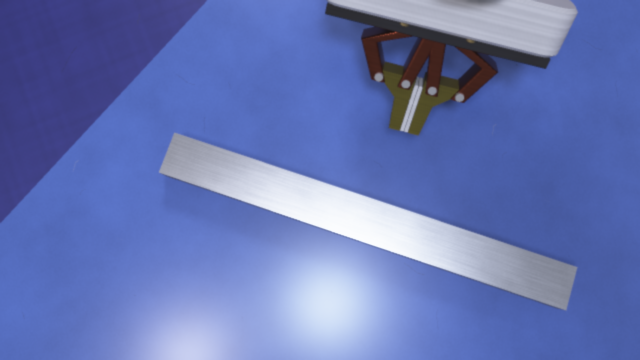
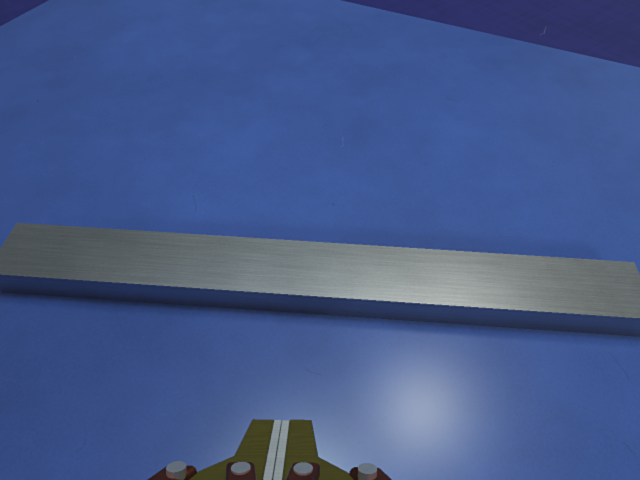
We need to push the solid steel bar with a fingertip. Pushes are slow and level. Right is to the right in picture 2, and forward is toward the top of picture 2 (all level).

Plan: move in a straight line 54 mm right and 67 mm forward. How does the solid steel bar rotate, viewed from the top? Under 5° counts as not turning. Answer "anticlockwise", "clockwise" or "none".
anticlockwise

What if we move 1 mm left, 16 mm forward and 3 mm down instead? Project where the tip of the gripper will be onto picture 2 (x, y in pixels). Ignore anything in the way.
(282, 391)

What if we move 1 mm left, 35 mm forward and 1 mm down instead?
(284, 335)

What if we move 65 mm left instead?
(64, 439)

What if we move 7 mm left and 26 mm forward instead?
(265, 357)
